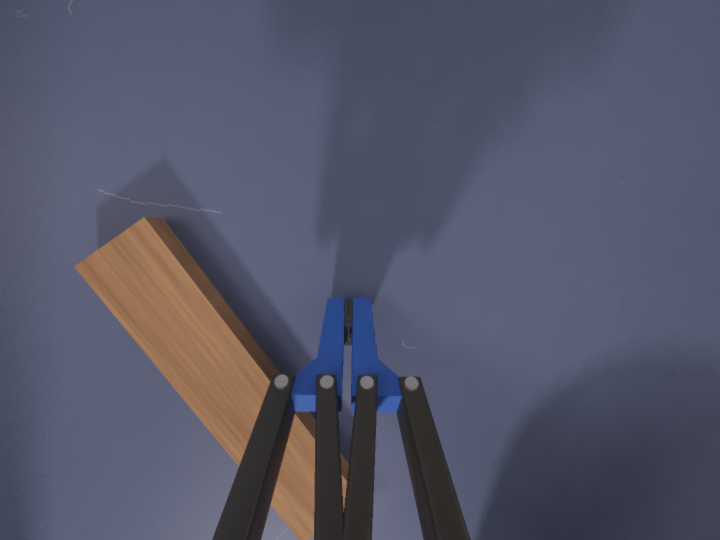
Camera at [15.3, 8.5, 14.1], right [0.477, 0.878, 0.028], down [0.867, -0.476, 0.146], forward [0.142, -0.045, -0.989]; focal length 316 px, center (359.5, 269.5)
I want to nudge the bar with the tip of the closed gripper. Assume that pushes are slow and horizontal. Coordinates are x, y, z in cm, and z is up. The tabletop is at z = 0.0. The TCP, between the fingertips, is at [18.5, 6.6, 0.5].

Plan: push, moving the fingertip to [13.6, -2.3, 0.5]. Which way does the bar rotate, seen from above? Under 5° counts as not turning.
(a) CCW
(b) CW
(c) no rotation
a

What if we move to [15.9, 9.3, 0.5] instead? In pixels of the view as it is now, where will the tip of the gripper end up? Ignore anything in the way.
[375, 228]

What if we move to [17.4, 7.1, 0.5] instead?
[346, 283]
